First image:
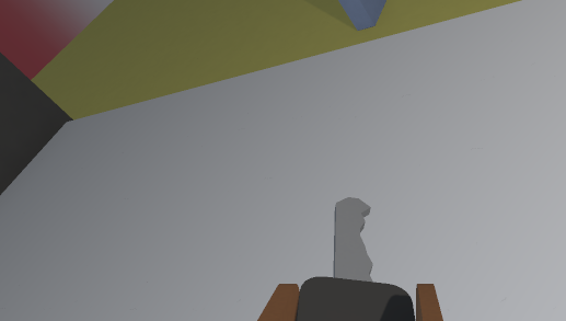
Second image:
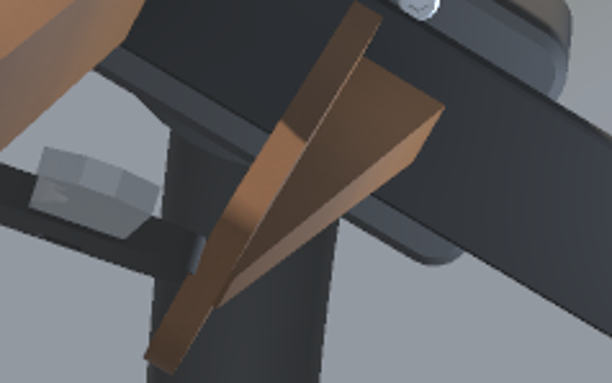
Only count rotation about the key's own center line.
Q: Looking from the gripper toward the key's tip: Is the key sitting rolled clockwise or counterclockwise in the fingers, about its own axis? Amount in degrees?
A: 11.6° clockwise
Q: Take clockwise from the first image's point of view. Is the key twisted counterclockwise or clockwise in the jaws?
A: Clockwise
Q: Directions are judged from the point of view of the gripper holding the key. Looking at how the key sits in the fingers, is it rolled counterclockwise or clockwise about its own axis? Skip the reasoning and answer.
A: Clockwise
